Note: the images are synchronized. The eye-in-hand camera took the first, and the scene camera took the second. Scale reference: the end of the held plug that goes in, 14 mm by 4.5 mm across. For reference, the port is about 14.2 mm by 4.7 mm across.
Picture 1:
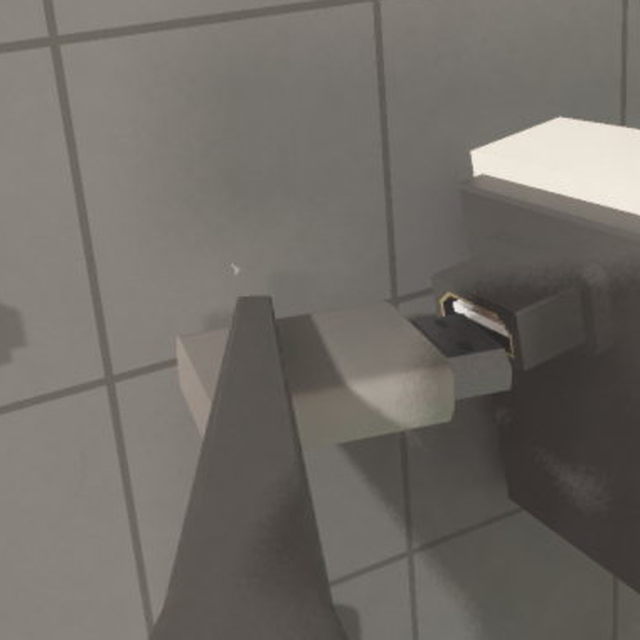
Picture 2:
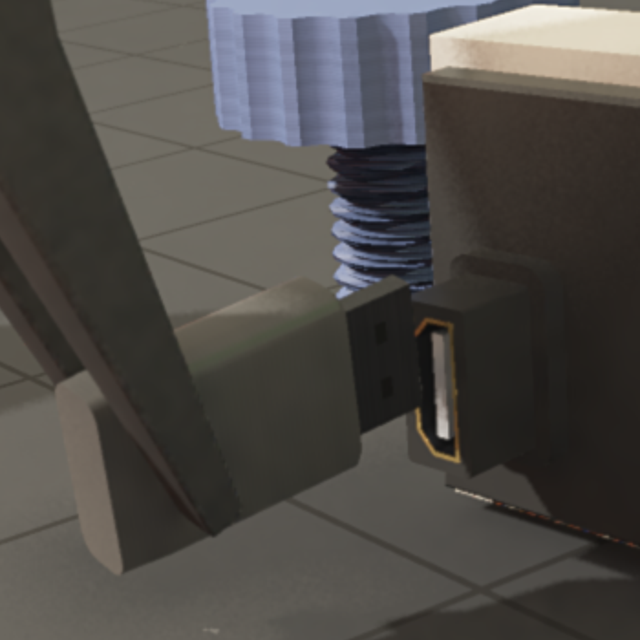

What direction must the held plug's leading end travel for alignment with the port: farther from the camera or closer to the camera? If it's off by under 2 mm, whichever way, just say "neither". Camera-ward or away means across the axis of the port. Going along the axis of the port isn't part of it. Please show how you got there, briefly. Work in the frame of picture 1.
Picture 1: tip at (483, 345), port at (474, 321)
Picture 2: tip at (403, 337), port at (435, 388)
Let g be the gap along the axis, d the offset away from picture 1's camera, and s the offset downward in picture 1
s ≈ 3.2 mm
In picture 1 it looks 0.4 mm out along the axis: 0.87 g + 0.49 d - 0.01 s = 0.4
In picture 2 it looks -5.9 mm across the axis (down is positive): 1.0 d - 0.07 s = -5.9
Solving: g = 3.7 mm, d = -5.7 mm
So: Farther

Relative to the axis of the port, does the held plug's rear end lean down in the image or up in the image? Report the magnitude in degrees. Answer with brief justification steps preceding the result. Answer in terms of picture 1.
Tip at (483, 345)
30 mm back along its center line: (254, 386)
If it were straight, that would be at (273, 442)
The difference has a component of 59.5 px up in the image
At about 8.74 px/mm, that's 59.5 / 8.74 = 6.8 mm
Its rear end leans asin(6.8 / 30) = 13° that way, so its tip points down in the image
So: Up, 13°

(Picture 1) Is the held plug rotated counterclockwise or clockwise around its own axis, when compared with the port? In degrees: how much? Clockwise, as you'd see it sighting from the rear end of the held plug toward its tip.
Clockwise, 6°

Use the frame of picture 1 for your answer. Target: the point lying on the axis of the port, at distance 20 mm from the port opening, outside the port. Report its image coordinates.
(347, 379)

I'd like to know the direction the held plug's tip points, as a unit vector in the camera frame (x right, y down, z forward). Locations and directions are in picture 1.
[0.96, -0.13, 0.24]

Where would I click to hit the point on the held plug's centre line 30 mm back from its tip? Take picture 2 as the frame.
(153, 451)

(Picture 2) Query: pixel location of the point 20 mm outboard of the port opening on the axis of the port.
(296, 448)

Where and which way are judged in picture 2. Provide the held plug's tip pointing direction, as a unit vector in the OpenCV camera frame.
[0.86, -0.35, 0.37]

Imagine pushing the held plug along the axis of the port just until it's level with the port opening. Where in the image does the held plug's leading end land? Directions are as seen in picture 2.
(428, 327)

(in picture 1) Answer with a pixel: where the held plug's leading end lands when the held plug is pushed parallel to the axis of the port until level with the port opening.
(506, 334)

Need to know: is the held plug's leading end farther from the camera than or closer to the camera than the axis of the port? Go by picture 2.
Closer

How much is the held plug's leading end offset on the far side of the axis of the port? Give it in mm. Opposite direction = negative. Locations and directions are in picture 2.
-2.7
